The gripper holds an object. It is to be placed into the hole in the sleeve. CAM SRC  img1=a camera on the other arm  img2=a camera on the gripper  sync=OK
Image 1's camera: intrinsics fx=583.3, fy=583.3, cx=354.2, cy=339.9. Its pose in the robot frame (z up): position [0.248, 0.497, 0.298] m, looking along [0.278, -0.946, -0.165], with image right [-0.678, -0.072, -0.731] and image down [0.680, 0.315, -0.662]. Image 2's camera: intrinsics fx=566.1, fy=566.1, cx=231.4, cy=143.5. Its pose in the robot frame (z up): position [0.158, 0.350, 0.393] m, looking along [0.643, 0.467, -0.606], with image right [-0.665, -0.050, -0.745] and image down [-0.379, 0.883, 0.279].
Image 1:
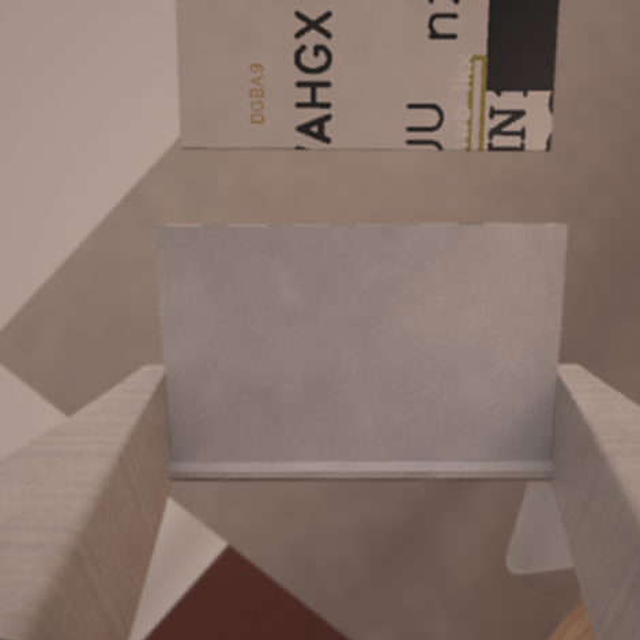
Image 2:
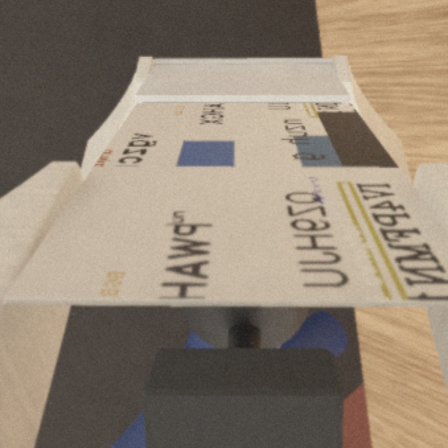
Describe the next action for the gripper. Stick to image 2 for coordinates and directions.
Tilt the object's back end 3° to the far side, pivoting on its tip. Move the object 0.6 mm left and 3.4 mm to the far side. Then guide it straight in.

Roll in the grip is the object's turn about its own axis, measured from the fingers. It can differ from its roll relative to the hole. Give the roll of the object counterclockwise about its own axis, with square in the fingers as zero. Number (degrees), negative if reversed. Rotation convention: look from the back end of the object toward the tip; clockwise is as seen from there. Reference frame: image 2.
0
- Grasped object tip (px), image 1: (364, 150)
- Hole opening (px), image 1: (360, 224)
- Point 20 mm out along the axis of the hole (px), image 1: (359, 77)
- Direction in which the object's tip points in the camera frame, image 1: [-0.01, 0.99, 0.16]
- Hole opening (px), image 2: (241, 104)
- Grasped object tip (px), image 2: (243, 104)
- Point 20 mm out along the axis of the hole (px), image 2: (240, 129)
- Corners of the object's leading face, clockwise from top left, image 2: (142, 102), (345, 103), (345, 106), (142, 106)
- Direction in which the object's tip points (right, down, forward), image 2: [0.01, -0.32, 0.95]
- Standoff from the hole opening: 10.7 mm
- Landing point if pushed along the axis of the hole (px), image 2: (244, 92)
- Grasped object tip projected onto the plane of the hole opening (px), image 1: (364, 224)

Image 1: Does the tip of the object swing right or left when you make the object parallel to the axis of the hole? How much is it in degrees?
1° right
